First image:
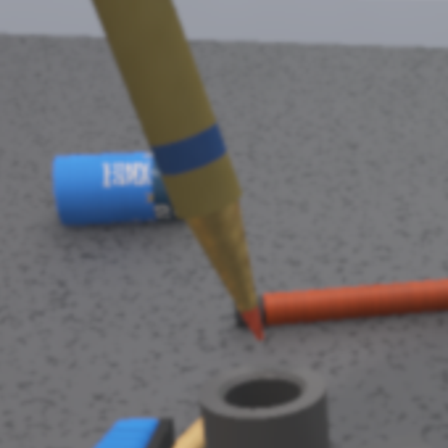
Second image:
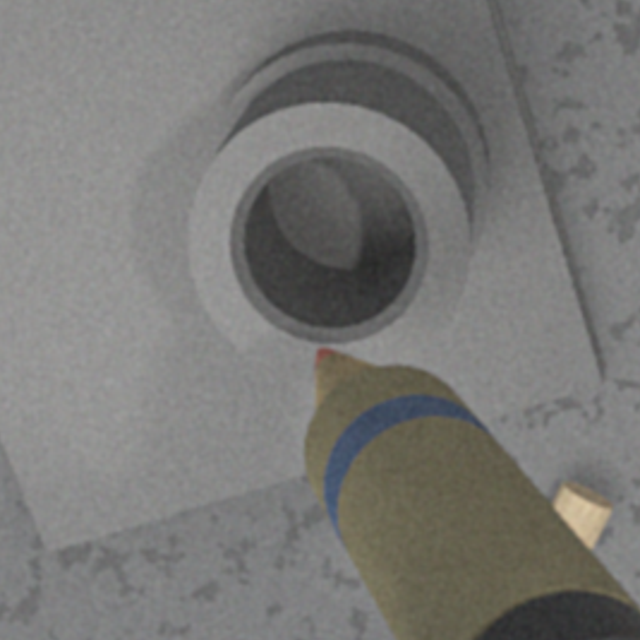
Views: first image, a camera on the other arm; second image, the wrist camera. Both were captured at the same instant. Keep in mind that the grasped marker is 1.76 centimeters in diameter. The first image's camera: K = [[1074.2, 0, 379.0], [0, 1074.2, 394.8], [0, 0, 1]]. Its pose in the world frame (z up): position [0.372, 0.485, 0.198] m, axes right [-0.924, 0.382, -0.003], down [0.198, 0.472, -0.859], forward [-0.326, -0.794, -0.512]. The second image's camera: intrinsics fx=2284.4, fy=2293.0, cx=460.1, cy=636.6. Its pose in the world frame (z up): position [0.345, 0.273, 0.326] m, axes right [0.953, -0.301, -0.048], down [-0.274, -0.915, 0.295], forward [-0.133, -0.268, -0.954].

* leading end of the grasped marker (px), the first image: (260,339)
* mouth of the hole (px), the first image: (262,389)
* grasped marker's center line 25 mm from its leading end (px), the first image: (228,254)
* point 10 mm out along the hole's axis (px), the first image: (259,354)
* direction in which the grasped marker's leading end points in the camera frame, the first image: [0.28, 0.85, 0.45]
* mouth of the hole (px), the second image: (329,247)
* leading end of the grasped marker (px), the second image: (323,354)
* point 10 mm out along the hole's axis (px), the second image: (322,266)
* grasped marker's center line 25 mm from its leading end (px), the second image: (363,412)
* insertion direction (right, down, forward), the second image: [0.02, -0.38, 0.92]
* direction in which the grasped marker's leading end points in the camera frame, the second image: [-0.23, -0.36, 0.91]
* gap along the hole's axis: 10 mm
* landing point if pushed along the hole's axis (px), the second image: (329,331)
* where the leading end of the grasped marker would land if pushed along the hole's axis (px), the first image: (263,373)
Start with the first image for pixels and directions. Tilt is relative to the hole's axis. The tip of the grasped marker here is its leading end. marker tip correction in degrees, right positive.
-14
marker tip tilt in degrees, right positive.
14
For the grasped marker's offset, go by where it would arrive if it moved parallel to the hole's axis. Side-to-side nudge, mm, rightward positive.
-1 mm
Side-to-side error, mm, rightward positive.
1 mm
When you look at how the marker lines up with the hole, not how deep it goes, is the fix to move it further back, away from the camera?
No
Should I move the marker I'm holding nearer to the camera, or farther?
I should move it nearer.
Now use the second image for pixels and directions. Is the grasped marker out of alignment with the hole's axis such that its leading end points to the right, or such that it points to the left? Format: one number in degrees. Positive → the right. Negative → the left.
-14
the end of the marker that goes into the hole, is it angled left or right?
left
